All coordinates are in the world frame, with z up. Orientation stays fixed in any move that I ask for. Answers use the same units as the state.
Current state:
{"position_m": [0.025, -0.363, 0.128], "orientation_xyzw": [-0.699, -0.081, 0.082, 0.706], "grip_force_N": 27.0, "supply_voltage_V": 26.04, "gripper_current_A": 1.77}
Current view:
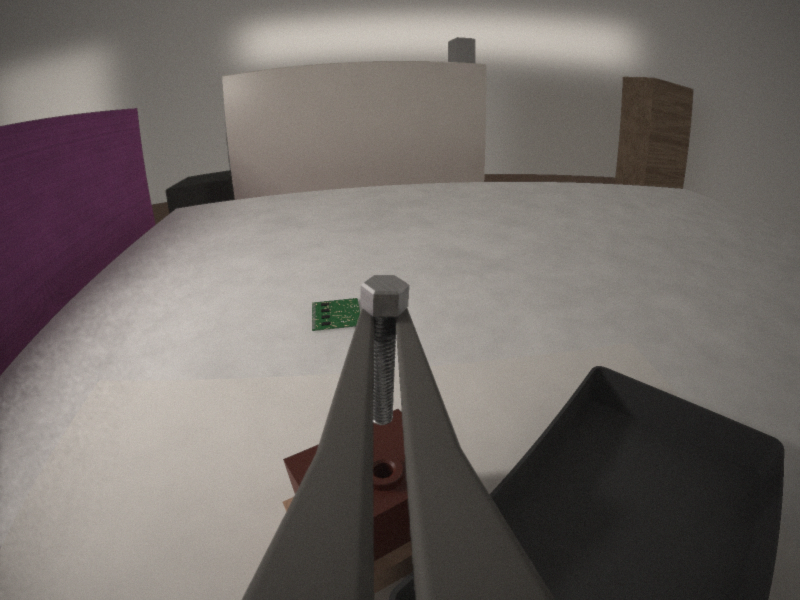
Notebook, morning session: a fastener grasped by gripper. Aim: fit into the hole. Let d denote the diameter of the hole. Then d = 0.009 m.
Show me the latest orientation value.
[-0.699, -0.081, 0.082, 0.706]
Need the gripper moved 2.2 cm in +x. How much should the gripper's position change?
[0.022, 0.000, 0.000]
